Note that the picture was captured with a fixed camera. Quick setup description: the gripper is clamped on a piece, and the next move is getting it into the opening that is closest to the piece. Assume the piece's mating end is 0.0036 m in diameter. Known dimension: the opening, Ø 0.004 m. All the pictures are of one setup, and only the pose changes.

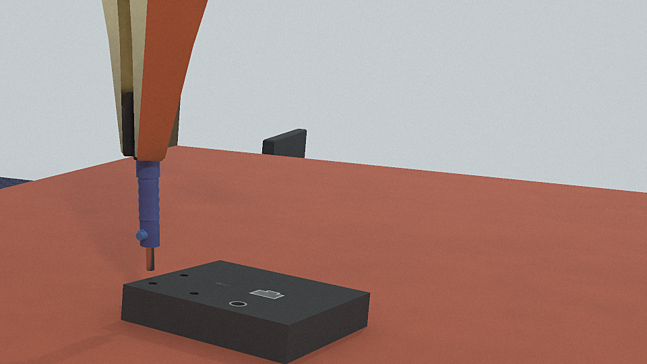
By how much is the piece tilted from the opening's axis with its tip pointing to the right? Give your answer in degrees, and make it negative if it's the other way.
5
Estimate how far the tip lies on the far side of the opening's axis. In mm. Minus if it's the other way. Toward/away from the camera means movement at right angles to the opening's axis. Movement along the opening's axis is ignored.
-2.4
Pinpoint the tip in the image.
(150, 269)
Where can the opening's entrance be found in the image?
(152, 283)

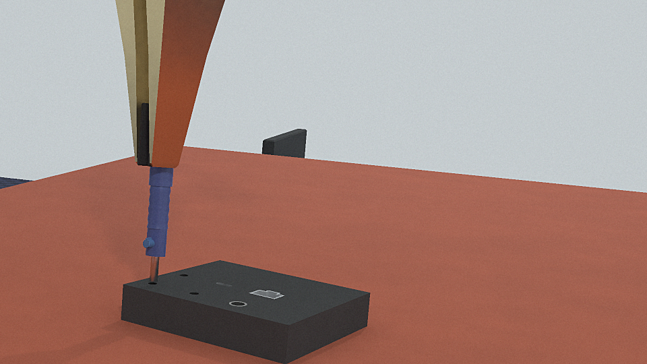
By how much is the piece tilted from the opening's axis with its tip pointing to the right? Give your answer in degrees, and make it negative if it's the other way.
-1
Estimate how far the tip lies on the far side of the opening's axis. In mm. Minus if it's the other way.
-4.1
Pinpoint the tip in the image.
(153, 281)
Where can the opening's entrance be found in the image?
(152, 283)

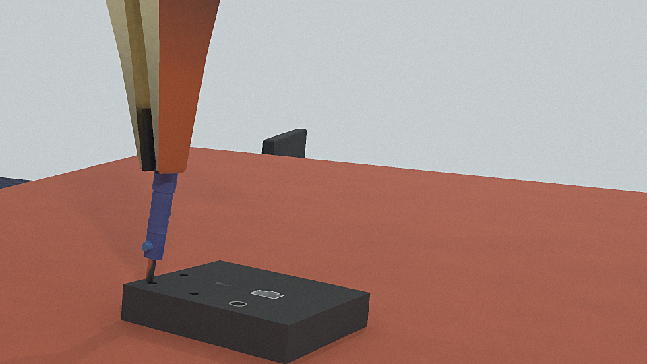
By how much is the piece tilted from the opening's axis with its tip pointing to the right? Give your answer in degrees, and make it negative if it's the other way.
-5
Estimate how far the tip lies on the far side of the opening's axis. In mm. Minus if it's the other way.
2.6
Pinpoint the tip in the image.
(149, 280)
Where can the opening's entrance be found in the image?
(152, 283)

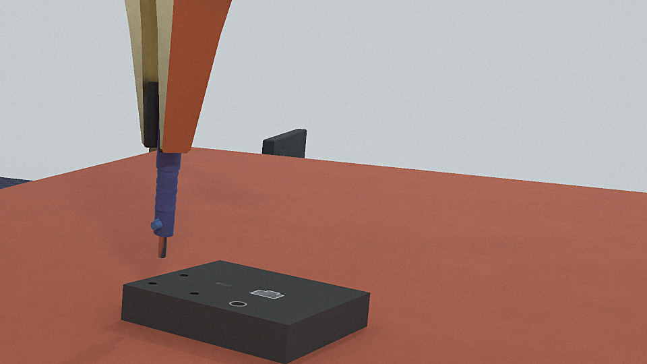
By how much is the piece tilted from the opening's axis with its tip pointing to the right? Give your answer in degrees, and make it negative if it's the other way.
0
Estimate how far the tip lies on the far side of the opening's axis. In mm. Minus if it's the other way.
-4.2
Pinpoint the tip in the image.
(161, 256)
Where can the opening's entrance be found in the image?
(152, 283)
